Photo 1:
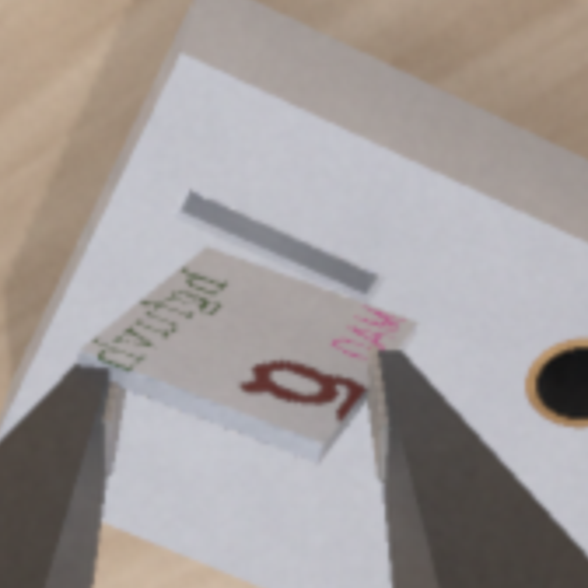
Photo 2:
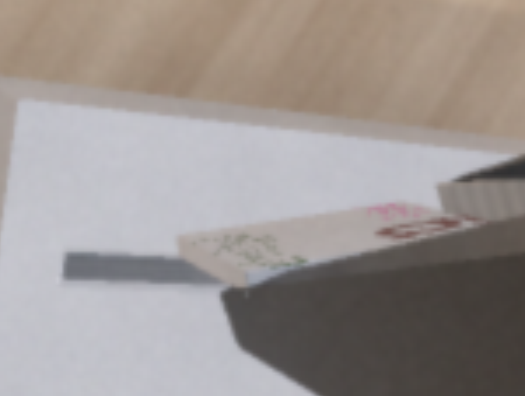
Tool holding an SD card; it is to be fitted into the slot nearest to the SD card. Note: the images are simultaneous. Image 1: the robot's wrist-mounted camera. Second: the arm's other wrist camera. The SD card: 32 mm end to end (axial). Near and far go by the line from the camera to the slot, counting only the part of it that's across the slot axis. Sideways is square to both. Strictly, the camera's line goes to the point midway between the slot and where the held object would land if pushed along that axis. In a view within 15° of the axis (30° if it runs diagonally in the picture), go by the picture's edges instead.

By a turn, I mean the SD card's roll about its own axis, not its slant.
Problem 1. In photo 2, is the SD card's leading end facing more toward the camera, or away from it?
Away

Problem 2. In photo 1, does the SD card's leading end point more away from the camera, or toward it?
Away

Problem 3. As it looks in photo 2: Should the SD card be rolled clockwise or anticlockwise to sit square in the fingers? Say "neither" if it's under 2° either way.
Anticlockwise

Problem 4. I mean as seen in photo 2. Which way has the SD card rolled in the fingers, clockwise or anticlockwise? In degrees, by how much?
Clockwise, 12°

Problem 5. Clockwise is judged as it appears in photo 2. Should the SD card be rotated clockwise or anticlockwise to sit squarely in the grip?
Anticlockwise
